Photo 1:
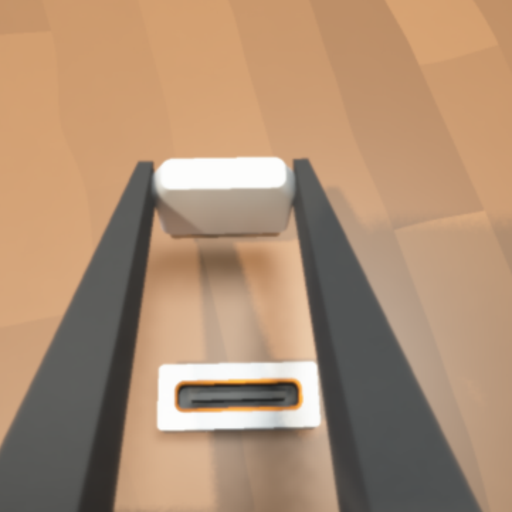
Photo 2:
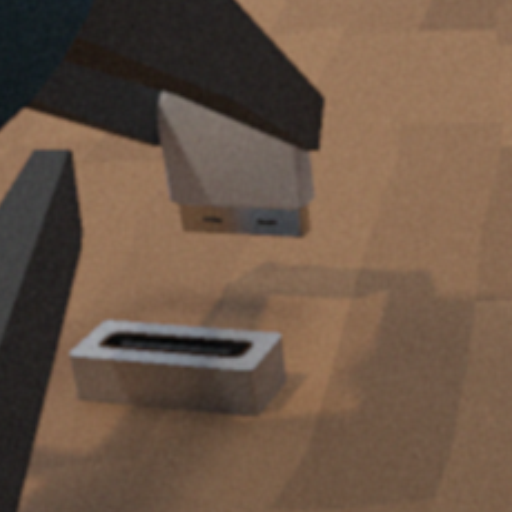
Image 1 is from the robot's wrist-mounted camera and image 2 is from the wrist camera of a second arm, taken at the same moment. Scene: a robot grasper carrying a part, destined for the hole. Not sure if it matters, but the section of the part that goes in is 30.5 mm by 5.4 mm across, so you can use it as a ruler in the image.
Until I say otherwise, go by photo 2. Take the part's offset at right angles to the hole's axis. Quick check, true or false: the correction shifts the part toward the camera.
True
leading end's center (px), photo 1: (225, 228)
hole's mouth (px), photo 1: (238, 395)
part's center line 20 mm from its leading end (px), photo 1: (224, 199)
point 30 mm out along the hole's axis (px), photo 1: (239, 376)
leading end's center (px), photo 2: (246, 230)
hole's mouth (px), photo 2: (175, 344)
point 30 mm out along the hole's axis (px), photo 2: (153, 207)
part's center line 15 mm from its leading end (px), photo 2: (237, 168)
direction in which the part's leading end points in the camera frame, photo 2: [0.09, 0.93, 0.35]
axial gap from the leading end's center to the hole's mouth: 6.4 mm
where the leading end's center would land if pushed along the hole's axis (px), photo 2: (249, 256)
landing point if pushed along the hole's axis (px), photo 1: (225, 237)

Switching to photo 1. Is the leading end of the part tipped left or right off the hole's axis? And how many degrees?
0.0°

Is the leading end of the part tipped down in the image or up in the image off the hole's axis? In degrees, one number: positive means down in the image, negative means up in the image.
0.0
